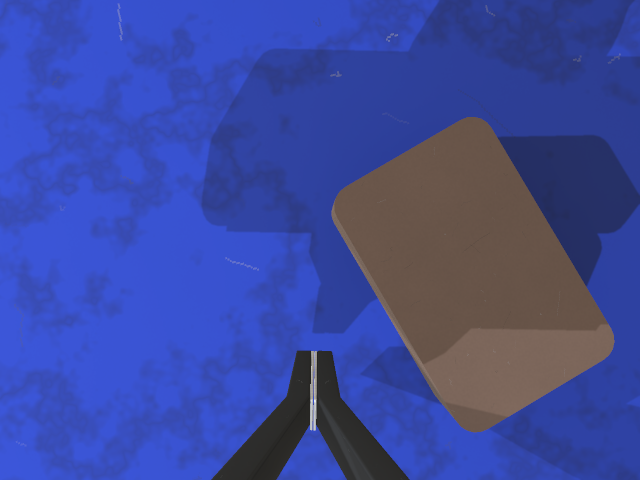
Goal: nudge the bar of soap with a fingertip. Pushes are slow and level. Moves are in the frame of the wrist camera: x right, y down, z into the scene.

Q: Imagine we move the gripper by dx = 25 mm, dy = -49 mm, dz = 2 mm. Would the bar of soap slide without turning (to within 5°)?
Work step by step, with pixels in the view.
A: The push goes from [314, 365] to [389, 218].
In the view, it goes mostly up.
The center of mass is at [460, 271].
The push's line passes left of the center of mass.
Pushing up, left of the center of mass, turns it clockwise.
Answer: No.

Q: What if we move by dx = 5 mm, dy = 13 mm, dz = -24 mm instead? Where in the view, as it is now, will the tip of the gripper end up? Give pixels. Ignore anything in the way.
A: [329, 436]

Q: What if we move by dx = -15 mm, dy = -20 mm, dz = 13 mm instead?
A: [273, 300]
